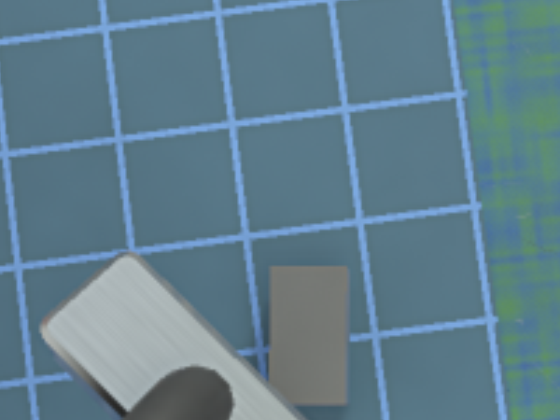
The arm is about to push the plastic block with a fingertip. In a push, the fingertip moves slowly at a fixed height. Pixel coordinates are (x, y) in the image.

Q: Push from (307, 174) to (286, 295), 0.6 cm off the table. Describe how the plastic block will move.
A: It slides, and turns counterclockwise by about 15° (seen from above).
